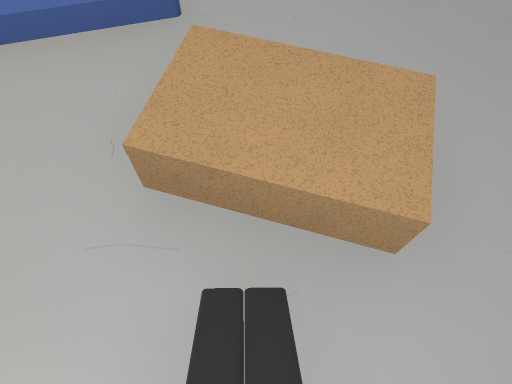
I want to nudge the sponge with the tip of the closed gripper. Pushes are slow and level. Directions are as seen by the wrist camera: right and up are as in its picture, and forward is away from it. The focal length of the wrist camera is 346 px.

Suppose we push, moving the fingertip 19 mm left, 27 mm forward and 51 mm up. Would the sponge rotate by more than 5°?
Yes.
